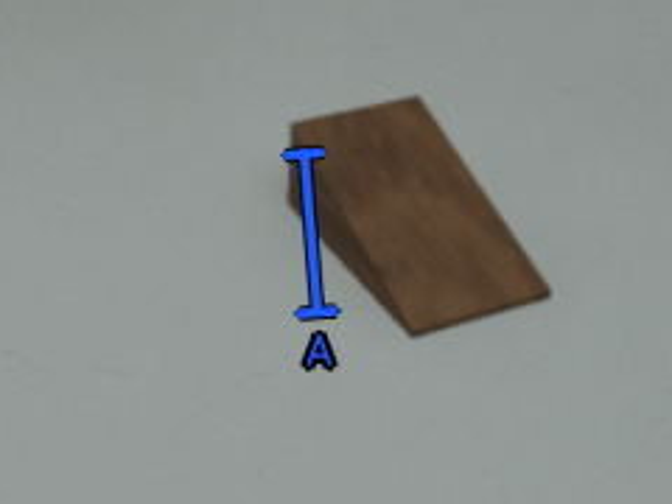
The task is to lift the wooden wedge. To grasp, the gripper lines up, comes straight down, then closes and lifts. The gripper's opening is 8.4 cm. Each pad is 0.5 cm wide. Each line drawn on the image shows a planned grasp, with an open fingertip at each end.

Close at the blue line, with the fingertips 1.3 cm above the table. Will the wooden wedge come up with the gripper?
No
